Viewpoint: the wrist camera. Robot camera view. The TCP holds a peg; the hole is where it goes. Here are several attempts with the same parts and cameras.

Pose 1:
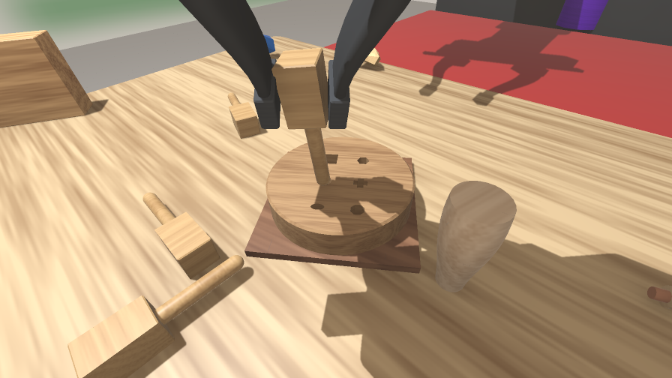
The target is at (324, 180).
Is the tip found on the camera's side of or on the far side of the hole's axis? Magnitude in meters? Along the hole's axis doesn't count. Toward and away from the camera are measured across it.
camera's side, 0.0041 m
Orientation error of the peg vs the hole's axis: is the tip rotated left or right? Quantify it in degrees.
right, 5°
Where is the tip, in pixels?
(324, 183)

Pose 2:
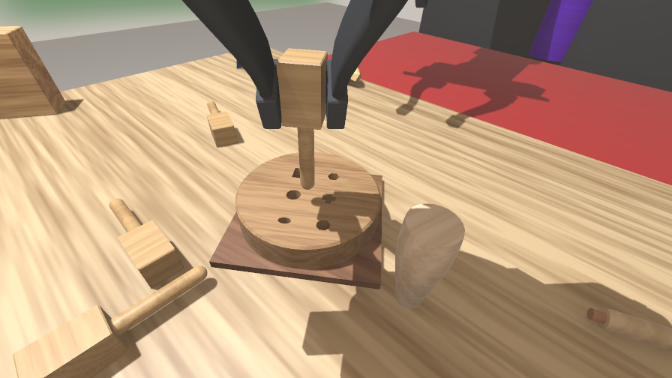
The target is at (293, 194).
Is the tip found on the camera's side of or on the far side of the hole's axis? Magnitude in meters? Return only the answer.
camera's side, 0.0060 m
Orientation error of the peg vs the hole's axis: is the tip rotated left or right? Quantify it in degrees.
0°
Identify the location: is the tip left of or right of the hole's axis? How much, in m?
right, 0.0077 m
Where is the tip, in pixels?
(307, 187)

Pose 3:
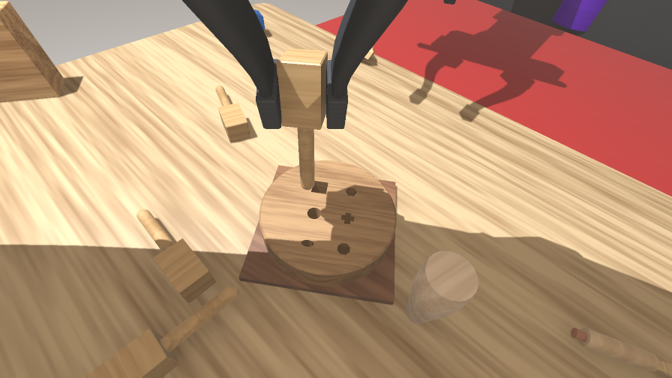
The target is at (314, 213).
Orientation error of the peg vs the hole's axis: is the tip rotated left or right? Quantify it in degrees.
right, 1°
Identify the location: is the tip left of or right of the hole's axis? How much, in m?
left, 0.0034 m
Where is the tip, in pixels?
(307, 188)

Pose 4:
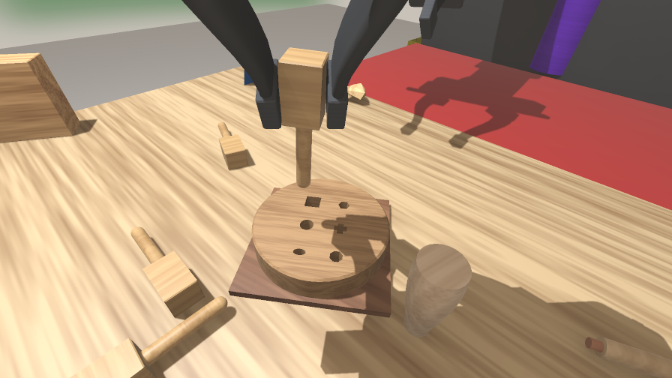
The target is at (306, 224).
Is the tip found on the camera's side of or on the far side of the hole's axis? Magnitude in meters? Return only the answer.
far side, 0.0011 m
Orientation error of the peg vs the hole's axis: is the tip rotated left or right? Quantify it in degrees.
left, 2°
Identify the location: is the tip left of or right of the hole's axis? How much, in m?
left, 0.0009 m
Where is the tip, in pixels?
(303, 186)

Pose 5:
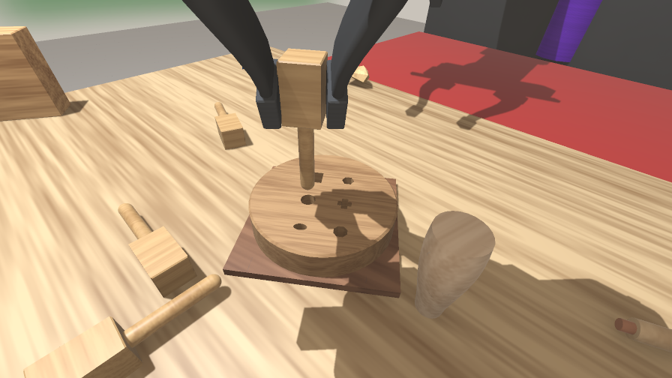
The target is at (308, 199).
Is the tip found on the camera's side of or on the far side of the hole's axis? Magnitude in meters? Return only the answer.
0.0000 m
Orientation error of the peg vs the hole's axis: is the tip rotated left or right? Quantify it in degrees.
0°
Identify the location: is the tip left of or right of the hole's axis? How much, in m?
0.0000 m
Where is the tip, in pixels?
(307, 188)

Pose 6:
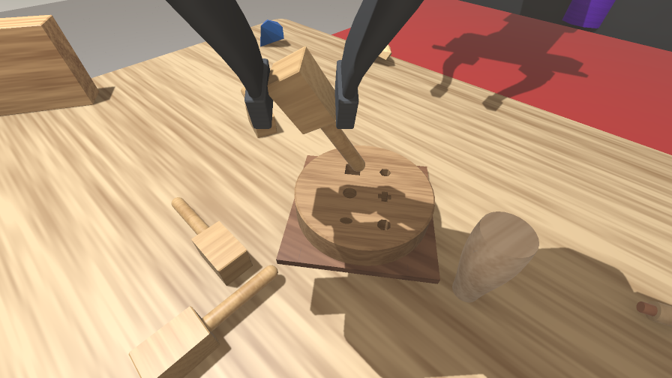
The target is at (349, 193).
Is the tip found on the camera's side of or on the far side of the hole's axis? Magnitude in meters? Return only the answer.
far side, 0.0009 m
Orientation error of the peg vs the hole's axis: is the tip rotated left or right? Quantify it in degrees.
right, 30°
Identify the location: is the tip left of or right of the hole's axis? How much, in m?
right, 0.0051 m
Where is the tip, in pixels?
(361, 168)

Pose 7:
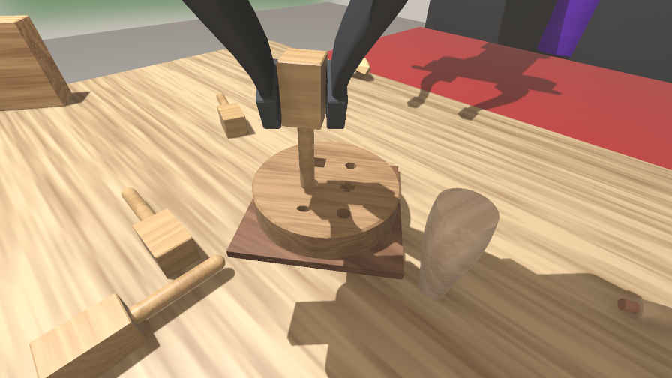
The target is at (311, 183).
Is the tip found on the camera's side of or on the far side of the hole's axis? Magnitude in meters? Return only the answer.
camera's side, 0.0058 m
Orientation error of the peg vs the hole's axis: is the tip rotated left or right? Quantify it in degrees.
0°
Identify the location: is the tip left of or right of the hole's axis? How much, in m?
left, 0.0019 m
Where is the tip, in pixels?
(307, 188)

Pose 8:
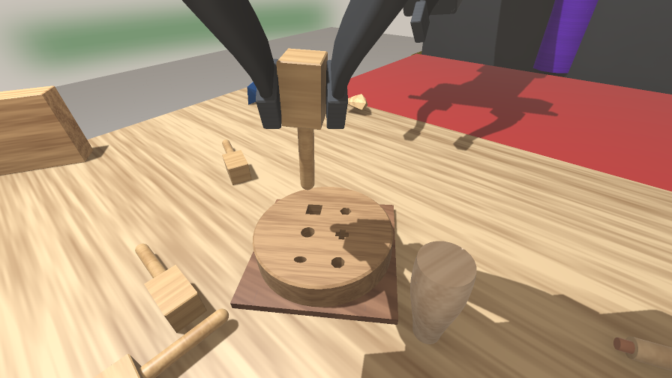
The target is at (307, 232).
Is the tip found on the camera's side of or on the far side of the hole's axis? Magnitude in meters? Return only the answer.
far side, 0.0025 m
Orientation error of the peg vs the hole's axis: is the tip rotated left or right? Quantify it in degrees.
left, 4°
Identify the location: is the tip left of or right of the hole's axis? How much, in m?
right, 0.0030 m
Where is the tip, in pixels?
(307, 188)
